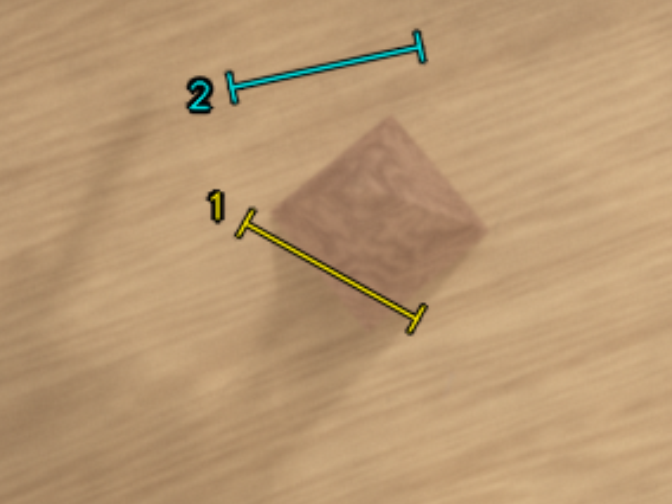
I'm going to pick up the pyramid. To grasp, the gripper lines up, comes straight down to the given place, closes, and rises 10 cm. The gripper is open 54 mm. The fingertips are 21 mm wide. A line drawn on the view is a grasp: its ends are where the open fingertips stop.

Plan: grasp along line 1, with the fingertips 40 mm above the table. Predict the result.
The fingers miss it, and close on air.
